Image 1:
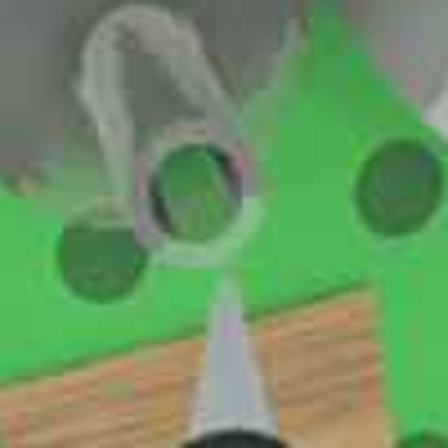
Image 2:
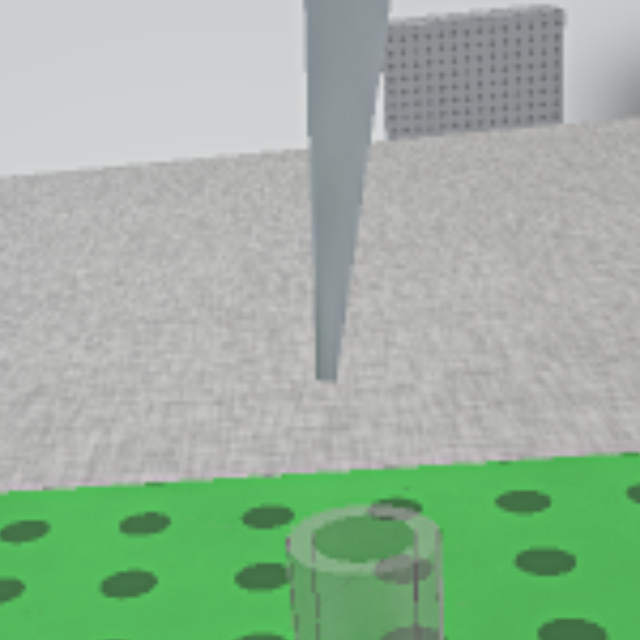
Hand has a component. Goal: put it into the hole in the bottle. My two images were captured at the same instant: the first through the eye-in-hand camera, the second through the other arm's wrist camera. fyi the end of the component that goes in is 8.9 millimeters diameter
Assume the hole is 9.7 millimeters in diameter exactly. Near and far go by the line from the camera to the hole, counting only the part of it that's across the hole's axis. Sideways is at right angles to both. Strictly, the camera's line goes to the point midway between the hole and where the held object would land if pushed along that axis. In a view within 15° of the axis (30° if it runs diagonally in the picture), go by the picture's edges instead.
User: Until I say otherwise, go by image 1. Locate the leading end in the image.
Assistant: [225, 286]
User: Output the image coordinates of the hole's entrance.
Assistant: [196, 195]
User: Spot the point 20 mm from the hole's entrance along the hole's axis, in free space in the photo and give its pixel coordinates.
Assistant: [229, 269]
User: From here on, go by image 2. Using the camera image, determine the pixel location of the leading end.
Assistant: [326, 379]
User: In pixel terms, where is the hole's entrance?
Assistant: [363, 537]
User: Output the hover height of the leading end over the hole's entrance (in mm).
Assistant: 14.8
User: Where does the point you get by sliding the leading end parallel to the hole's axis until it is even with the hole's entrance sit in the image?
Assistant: [335, 527]
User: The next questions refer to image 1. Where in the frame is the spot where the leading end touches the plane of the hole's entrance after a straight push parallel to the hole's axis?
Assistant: [201, 231]
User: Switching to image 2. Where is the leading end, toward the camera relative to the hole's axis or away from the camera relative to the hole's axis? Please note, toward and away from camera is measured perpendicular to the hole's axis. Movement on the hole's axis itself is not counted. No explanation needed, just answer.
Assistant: Away
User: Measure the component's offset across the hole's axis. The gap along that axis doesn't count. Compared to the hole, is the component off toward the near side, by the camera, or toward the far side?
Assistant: Toward the far side, 2.5 mm.
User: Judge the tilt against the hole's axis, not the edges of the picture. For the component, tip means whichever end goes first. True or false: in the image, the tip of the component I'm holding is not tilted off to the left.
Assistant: False
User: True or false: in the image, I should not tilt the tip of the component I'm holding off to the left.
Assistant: True
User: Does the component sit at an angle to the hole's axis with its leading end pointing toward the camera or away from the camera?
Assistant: Toward
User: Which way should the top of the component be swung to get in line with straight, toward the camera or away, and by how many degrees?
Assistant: Toward the camera, 6°
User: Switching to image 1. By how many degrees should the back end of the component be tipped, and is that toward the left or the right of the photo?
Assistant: 8°, toward the right.
